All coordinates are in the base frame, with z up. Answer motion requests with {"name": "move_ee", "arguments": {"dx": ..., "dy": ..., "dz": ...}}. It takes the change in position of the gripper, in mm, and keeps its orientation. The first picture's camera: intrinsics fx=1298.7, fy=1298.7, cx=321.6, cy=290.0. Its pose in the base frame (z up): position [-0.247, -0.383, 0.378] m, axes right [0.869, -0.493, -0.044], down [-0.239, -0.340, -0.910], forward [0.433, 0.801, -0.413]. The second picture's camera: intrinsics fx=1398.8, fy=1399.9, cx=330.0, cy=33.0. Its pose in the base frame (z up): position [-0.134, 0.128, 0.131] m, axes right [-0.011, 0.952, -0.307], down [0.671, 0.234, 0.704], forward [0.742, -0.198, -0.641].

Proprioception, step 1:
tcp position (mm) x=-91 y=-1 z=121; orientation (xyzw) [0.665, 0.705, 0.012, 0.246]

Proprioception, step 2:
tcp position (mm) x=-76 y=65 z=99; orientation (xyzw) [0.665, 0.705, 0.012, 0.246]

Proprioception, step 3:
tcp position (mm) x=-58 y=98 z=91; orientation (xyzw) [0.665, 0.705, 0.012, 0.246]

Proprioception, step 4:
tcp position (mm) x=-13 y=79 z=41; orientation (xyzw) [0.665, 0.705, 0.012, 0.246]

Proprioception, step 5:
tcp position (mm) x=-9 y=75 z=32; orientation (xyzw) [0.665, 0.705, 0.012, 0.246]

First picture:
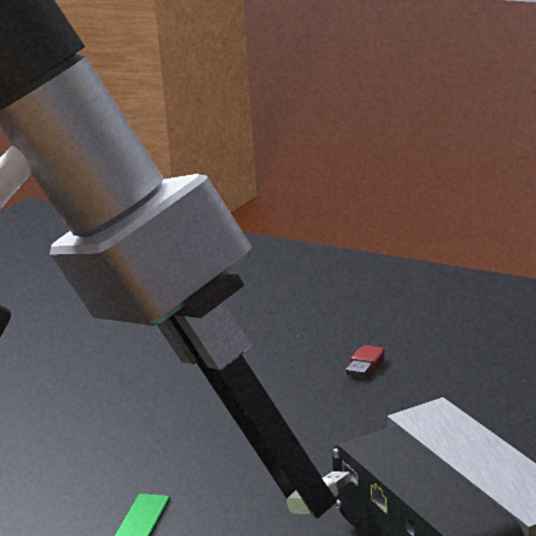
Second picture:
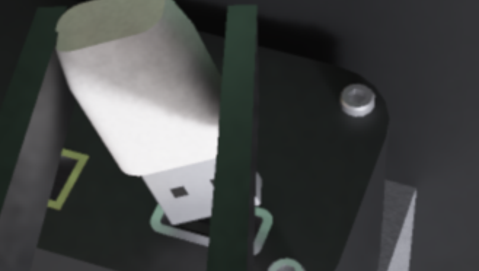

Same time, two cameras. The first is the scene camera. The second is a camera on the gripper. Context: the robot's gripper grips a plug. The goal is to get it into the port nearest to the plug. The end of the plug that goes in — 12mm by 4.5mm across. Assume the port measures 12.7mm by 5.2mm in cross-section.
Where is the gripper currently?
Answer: x=-9 y=75 z=32
